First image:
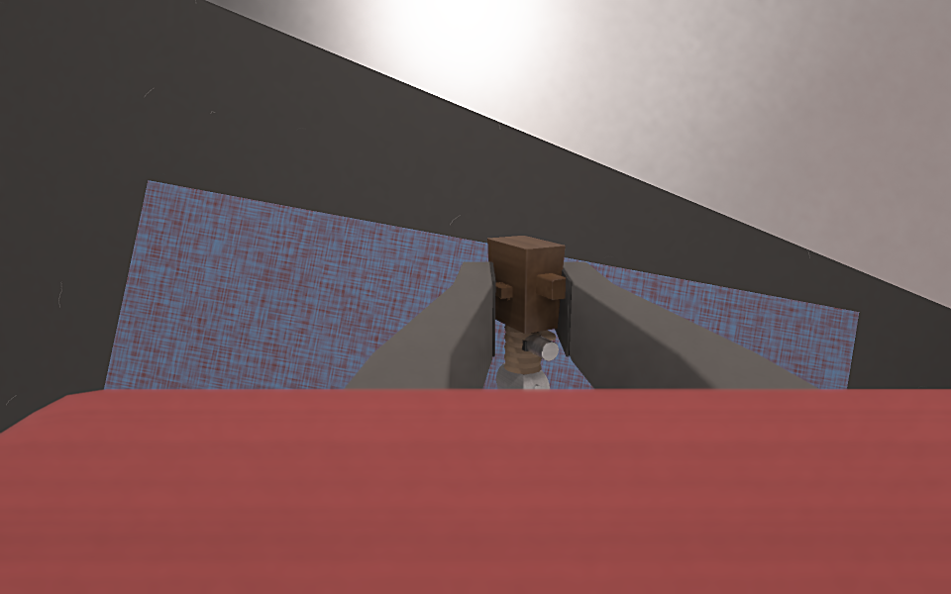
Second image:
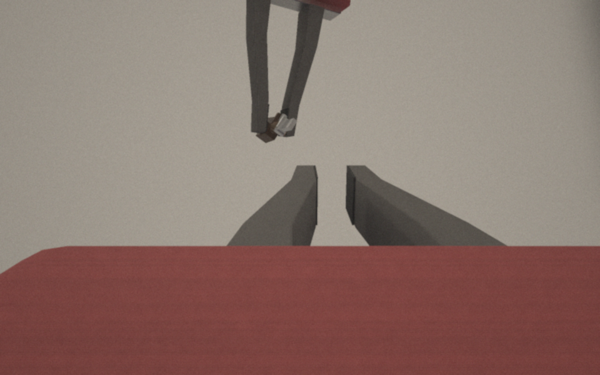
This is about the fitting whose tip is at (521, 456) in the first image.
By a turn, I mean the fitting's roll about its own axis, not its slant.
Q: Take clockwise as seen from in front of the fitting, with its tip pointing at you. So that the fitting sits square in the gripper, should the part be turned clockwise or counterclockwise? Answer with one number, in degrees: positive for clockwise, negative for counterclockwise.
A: -28
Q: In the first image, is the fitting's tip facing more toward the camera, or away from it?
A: away
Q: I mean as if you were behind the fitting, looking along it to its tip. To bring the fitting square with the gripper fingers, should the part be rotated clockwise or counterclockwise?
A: clockwise
